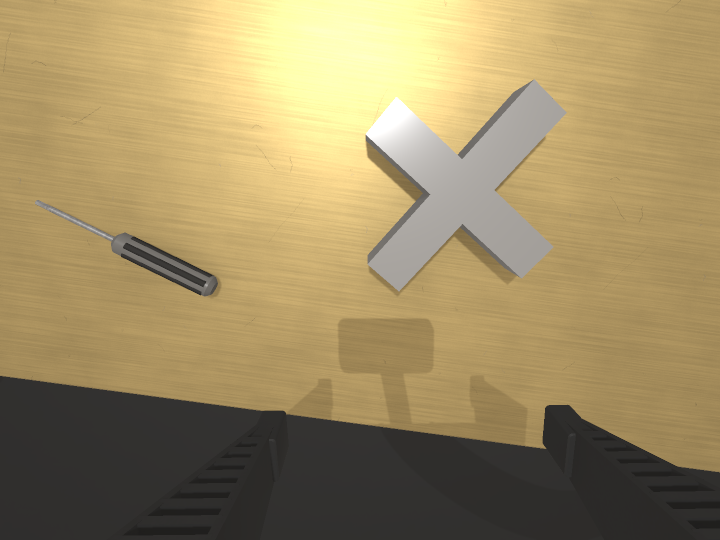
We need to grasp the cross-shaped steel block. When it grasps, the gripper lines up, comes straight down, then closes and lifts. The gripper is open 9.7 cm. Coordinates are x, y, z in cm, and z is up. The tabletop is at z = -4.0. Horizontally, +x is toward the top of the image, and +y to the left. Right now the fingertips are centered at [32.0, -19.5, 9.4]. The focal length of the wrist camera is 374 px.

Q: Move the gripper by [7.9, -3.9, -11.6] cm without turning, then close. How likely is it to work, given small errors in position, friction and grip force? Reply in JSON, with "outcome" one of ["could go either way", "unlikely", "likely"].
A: {"outcome": "likely"}
